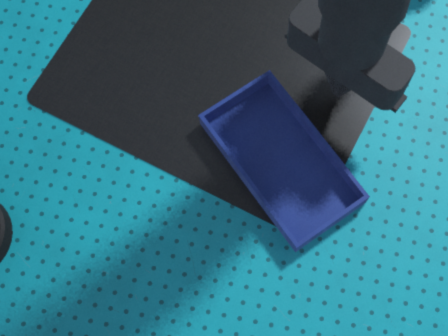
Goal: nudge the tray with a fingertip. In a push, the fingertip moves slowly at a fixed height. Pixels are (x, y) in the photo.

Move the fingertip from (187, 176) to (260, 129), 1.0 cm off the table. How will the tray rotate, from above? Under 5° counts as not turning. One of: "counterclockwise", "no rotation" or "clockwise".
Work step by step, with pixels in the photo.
In the photo, it goes mostly right.
The center of mass is at (282, 160).
The push's line passes above the center of mass.
Pushing right, above the center of mass, turns it clockwise.
Answer: clockwise
